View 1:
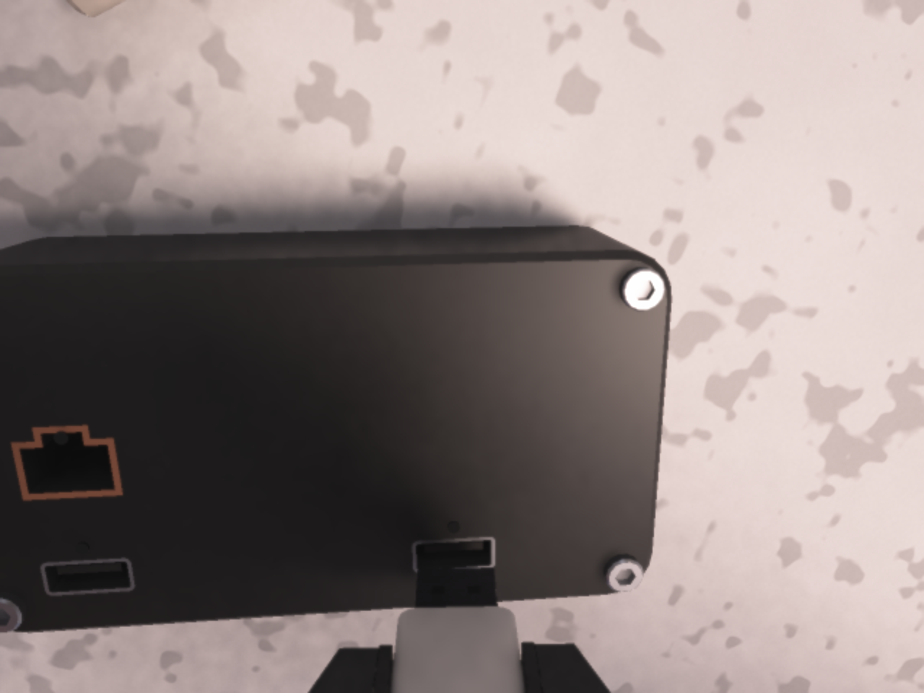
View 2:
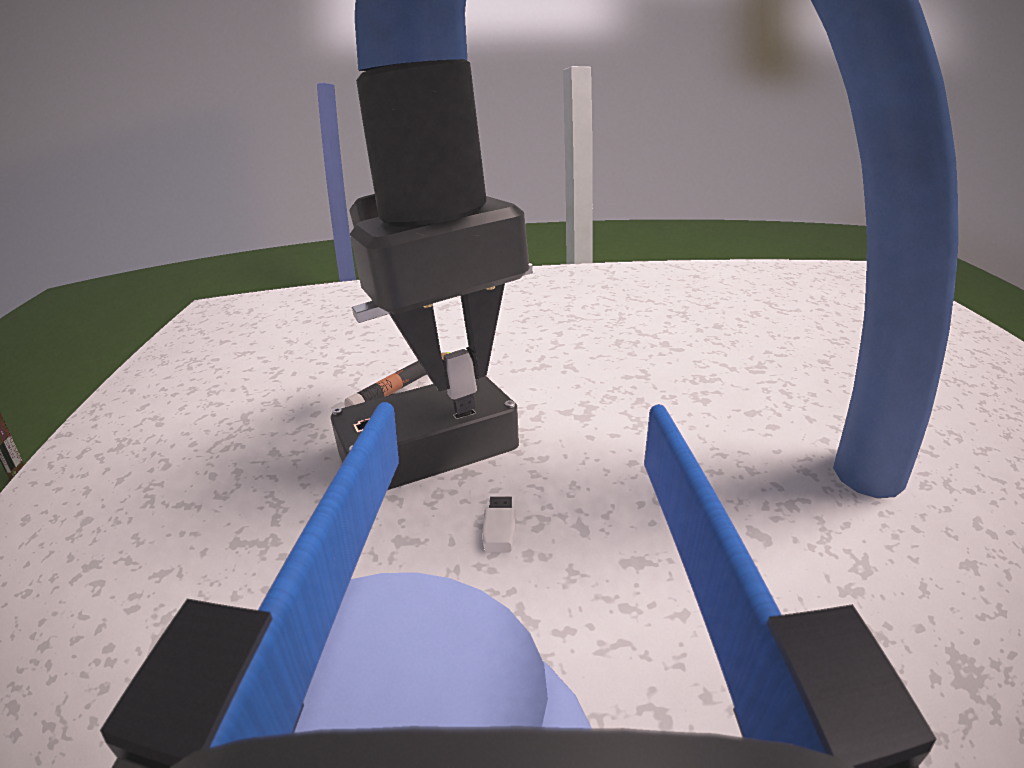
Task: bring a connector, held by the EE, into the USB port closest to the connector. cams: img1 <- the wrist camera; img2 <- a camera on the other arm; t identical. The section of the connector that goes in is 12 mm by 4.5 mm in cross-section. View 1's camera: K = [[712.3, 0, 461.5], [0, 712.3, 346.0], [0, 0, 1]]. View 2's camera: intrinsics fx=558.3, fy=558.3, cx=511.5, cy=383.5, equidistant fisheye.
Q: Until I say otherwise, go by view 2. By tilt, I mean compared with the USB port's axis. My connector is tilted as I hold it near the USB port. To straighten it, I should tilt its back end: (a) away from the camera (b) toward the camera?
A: a

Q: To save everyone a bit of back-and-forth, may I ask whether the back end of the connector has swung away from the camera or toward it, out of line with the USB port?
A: Toward

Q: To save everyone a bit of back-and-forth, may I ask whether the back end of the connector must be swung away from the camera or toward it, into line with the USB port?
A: Away

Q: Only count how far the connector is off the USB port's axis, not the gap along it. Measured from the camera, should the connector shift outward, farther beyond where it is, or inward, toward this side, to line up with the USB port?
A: Outward

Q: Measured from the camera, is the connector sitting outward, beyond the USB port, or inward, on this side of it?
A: Inward

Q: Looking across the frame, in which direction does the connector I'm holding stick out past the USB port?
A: To the right.

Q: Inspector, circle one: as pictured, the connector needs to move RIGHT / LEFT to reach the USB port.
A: Left

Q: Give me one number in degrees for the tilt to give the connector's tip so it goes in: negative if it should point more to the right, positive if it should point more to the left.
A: +4°
